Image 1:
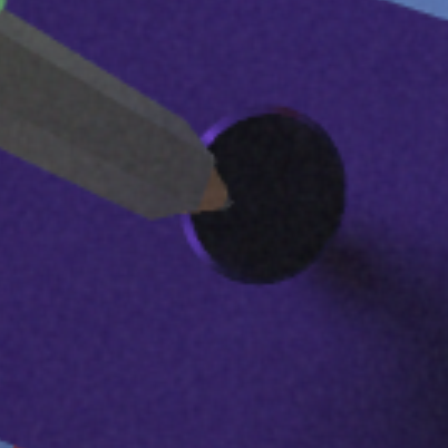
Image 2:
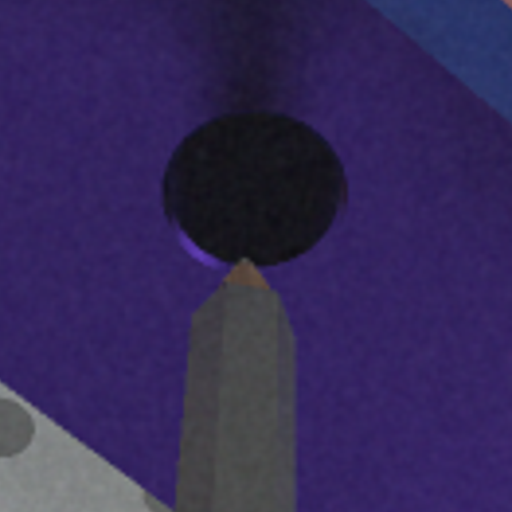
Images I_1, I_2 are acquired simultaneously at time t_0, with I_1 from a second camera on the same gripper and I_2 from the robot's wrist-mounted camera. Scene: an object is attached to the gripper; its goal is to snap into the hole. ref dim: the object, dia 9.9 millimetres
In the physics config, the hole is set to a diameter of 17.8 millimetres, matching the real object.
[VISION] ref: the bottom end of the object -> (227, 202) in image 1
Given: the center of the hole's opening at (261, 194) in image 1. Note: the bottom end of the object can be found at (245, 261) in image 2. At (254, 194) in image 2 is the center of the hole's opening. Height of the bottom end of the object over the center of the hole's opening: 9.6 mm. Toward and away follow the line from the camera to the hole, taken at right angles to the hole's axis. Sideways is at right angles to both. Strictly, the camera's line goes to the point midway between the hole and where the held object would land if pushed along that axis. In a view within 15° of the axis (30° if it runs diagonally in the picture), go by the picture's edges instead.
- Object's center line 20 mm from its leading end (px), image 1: (137, 153)
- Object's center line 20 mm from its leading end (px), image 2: (241, 359)
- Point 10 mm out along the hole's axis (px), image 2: (253, 237)
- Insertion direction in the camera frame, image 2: [0.02, -0.40, 0.91]
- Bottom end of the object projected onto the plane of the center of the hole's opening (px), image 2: (247, 219)
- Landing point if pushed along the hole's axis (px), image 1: (263, 222)
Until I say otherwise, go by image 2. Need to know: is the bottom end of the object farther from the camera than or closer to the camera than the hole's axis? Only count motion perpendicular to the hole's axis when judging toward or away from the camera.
Farther
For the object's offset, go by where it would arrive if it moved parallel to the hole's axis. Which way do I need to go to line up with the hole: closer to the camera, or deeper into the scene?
Closer to the camera.
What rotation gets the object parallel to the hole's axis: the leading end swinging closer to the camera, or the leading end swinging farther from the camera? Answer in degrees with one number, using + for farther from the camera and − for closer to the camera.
-1
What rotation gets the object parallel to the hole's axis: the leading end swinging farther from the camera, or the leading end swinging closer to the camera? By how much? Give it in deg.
1 degree closer
